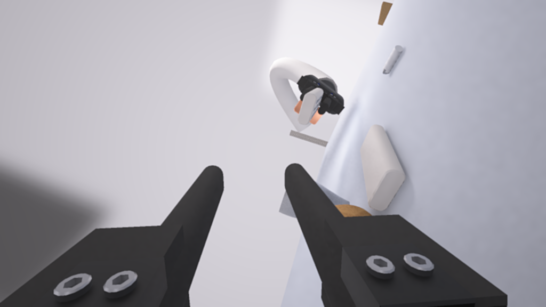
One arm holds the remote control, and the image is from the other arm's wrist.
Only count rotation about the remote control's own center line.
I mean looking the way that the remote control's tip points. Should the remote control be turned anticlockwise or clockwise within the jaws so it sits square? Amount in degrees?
19° anticlockwise
